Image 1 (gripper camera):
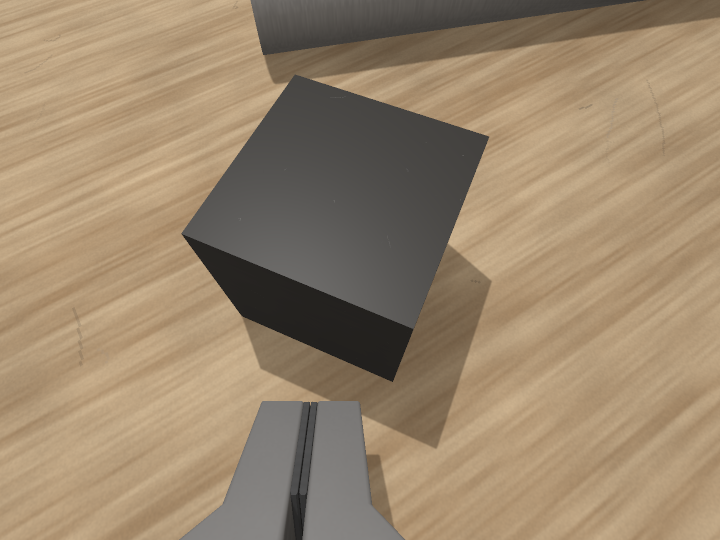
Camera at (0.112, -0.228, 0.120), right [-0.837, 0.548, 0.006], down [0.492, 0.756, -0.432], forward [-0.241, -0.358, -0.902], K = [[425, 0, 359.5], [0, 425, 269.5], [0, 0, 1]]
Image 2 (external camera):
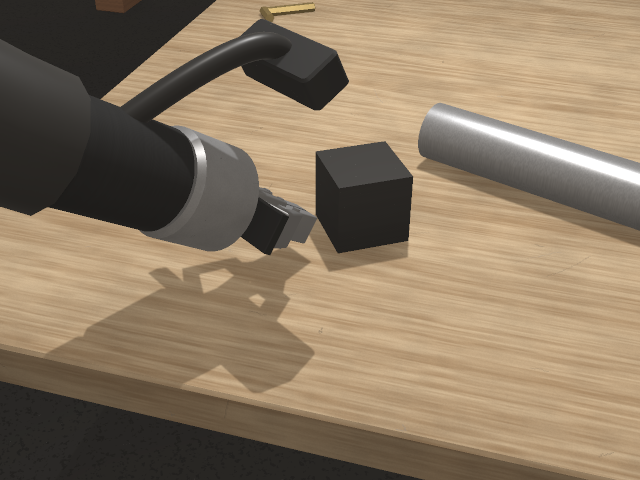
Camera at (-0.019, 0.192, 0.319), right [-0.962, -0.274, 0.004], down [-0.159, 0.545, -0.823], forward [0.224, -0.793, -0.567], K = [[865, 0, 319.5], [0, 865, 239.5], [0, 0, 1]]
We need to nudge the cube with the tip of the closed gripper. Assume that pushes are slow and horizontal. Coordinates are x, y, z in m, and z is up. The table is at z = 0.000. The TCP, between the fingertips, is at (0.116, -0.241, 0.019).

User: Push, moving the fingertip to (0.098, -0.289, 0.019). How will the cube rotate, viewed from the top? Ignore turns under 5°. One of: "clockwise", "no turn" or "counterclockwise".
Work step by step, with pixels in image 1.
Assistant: The push goes from (312, 431) to (280, 233).
In image 1, it goes mostly up.
The center of mass is at (347, 239). Projected to the push's height, it's at (347, 249).
The push's line passes left of the center of mass.
Pushing up, left of the center of mass, turns it clockwise.
Answer: clockwise

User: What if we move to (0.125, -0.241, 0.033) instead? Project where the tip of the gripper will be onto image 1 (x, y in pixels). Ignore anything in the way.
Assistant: (262, 453)
